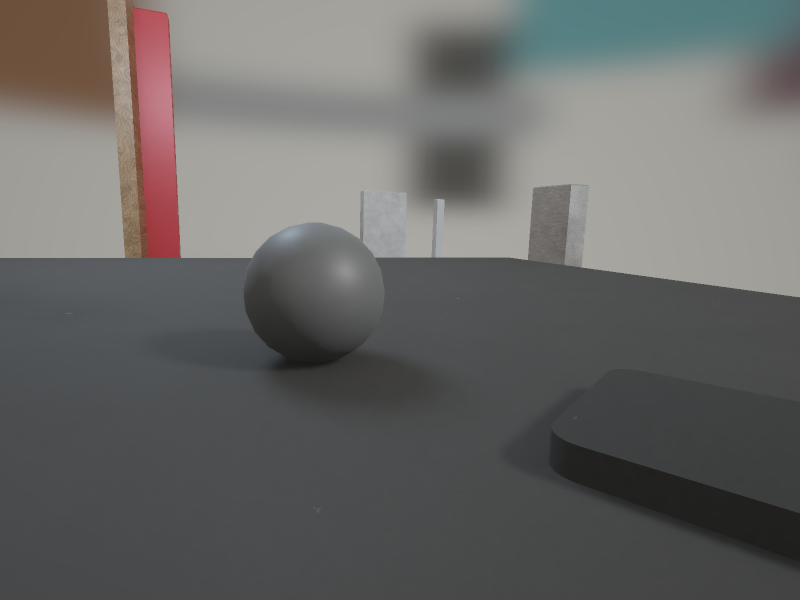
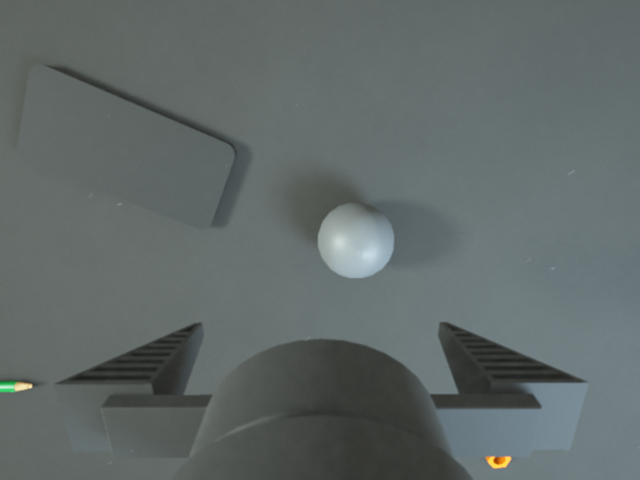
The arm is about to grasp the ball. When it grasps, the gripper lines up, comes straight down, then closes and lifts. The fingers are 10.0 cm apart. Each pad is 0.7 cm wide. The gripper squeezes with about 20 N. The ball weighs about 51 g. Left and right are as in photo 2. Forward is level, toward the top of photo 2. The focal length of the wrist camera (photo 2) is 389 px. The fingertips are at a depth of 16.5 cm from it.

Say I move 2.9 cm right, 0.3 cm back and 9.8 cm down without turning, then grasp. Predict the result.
It slips out of the fingers as they lift.
